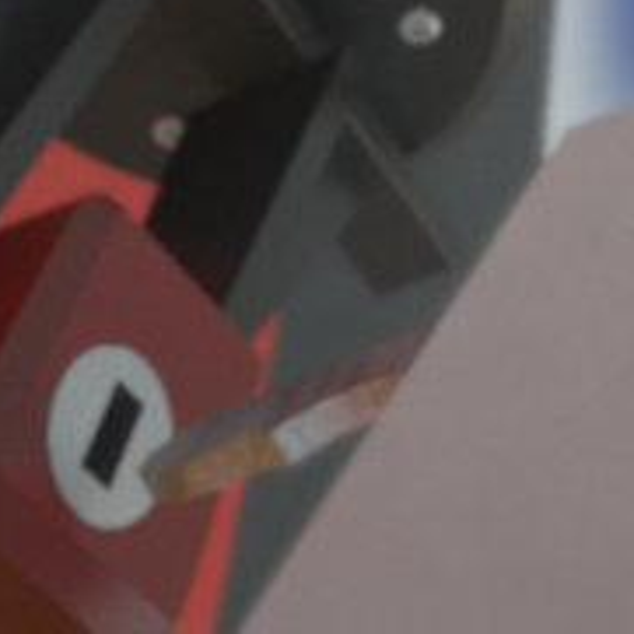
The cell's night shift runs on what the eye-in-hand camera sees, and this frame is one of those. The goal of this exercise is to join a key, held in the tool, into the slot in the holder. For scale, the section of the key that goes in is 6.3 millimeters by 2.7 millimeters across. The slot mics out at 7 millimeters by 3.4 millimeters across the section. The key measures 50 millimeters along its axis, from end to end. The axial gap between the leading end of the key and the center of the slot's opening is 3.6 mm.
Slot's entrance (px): (113, 434)
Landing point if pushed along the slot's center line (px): (110, 490)
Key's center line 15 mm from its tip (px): (330, 406)
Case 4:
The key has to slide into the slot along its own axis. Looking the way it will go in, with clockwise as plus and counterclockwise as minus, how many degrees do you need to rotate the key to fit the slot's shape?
-20°
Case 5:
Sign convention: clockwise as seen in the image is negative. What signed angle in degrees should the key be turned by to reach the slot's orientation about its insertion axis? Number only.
20
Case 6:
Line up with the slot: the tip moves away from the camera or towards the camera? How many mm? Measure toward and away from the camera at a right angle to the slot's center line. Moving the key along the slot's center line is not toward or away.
1 mm away
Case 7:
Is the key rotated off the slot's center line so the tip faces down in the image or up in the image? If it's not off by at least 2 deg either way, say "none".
Down
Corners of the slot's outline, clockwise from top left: (117, 378), (144, 405), (108, 492), (79, 465)
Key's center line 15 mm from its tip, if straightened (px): (333, 420)
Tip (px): (152, 477)
